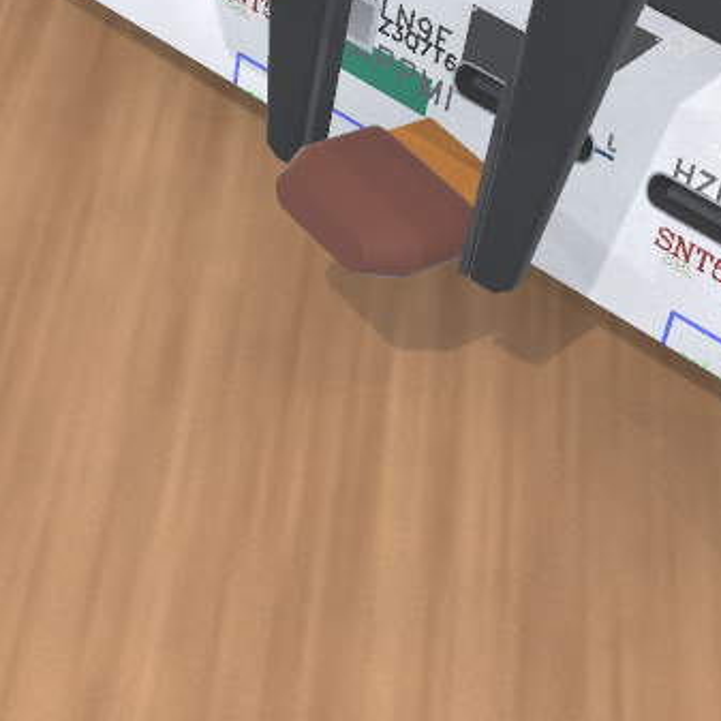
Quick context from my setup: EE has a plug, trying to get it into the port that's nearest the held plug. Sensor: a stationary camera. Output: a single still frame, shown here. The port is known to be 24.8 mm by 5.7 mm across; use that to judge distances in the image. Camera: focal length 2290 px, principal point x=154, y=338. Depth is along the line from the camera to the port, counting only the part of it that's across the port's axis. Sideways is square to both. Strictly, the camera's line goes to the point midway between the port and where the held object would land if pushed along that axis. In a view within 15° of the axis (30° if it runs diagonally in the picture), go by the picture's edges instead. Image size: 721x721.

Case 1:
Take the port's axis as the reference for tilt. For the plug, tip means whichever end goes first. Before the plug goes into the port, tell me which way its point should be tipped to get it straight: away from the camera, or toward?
Away
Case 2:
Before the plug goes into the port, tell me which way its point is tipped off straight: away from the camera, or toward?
Toward
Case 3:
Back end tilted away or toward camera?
away
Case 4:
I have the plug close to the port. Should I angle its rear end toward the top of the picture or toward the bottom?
Bottom
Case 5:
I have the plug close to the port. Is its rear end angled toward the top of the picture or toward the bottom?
Top
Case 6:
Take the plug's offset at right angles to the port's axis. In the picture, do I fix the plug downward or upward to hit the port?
Fix it upward in the picture.
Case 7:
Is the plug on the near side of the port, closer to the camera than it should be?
No
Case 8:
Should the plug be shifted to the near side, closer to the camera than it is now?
Yes
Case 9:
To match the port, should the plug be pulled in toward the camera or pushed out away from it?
Pulled in
